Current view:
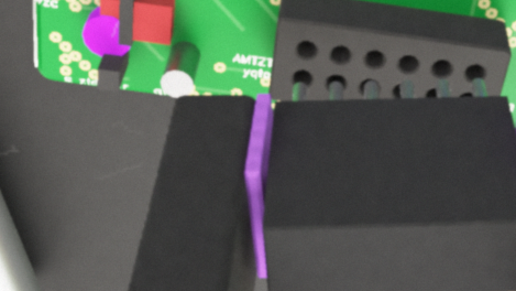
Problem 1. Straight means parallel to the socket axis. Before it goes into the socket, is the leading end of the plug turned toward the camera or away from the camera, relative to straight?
away
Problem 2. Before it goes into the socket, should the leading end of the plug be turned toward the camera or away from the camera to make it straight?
toward
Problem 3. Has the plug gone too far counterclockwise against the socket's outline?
Yes
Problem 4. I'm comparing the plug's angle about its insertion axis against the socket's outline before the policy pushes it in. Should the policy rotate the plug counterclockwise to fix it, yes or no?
No.
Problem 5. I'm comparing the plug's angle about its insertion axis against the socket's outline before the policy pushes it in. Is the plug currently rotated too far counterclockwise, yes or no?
Yes.
